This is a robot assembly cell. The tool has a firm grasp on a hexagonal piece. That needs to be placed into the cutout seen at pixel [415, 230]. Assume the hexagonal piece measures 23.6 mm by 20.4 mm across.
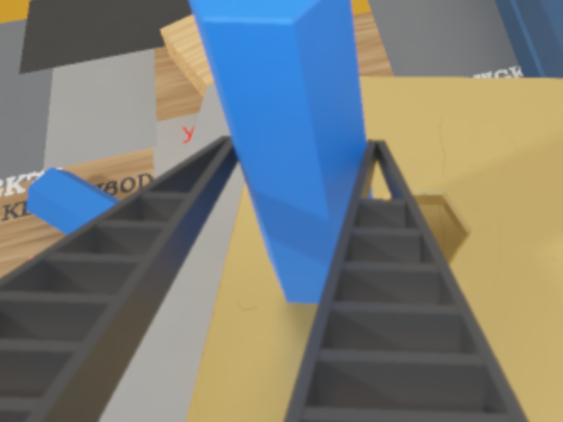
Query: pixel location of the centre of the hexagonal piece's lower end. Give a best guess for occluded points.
(324, 258)

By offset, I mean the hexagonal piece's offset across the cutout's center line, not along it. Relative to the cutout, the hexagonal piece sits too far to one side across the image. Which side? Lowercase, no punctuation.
left

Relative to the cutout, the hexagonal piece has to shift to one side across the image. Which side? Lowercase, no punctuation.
right

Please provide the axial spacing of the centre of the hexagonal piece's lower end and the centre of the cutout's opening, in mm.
9.7

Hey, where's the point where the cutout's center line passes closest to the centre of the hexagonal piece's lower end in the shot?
(414, 207)

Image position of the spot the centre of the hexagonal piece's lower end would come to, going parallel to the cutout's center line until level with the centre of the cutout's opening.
(328, 281)

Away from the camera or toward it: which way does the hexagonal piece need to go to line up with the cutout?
away

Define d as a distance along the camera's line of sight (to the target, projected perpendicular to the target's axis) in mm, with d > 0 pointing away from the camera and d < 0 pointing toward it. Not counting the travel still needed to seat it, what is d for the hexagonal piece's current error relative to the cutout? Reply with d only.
-9.4
